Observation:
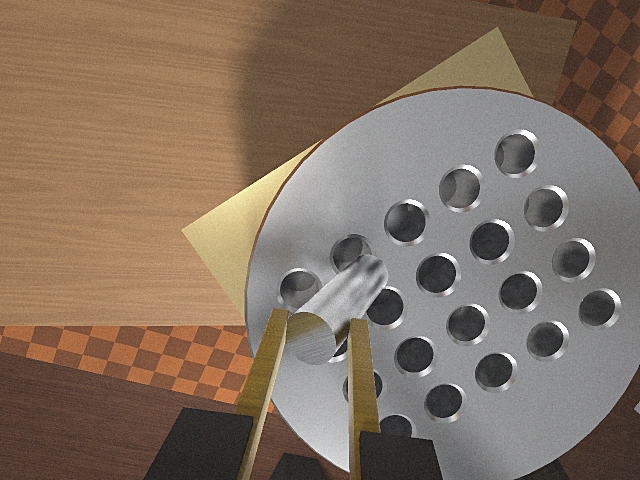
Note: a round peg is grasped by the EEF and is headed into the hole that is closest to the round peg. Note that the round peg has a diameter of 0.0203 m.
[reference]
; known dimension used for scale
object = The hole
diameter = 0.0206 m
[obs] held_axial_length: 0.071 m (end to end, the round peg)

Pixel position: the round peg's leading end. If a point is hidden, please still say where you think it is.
[368, 273]

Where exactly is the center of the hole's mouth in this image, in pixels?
[353, 257]

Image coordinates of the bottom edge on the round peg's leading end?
[369, 292]

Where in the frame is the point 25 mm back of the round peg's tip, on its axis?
[352, 291]

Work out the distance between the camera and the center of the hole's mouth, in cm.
20.5 cm

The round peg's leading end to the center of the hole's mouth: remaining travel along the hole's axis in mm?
Unclear from nearly end-on: probably 0 to 19 mm. A look from the side would help.

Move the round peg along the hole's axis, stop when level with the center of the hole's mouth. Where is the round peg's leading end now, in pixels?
[366, 270]

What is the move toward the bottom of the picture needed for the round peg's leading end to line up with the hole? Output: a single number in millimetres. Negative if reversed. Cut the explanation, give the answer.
-7.1

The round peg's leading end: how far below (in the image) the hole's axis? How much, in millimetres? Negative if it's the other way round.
7.1

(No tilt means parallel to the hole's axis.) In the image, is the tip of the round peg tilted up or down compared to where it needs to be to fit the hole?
up

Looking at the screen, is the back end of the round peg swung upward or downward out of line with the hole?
downward

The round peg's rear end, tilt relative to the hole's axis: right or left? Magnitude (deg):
Left, 27°
